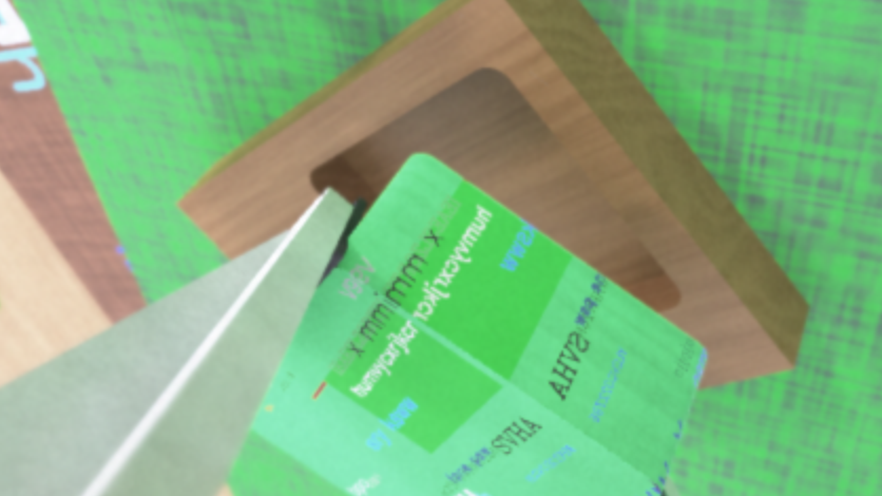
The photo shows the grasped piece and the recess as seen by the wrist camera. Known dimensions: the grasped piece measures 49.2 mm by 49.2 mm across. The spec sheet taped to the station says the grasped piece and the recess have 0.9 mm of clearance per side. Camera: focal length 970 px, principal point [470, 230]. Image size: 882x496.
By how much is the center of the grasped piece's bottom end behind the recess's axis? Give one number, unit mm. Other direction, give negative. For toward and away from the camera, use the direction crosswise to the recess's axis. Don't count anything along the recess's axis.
-4.6
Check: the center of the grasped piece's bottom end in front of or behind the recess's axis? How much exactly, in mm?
4.6 mm in front
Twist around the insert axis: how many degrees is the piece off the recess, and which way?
20°, counterclockwise
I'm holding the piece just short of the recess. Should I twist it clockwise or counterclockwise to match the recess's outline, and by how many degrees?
Clockwise, 20 degrees.
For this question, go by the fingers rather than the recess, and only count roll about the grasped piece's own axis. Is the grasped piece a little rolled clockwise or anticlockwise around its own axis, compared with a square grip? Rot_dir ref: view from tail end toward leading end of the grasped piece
Anticlockwise
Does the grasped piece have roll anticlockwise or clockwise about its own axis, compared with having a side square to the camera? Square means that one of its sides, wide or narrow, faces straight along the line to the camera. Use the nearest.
Clockwise
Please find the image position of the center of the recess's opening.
[484, 235]
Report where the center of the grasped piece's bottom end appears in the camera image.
[490, 332]
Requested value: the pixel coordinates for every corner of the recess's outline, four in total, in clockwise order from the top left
[301, 176], [493, 59], [690, 303], [478, 365]
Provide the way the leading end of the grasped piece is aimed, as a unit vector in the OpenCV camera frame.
[0.40, -0.63, 0.66]
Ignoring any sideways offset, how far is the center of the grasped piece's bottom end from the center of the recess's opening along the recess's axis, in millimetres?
20.6 mm
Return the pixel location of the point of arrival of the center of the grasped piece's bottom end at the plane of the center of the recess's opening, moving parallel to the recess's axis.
[538, 246]
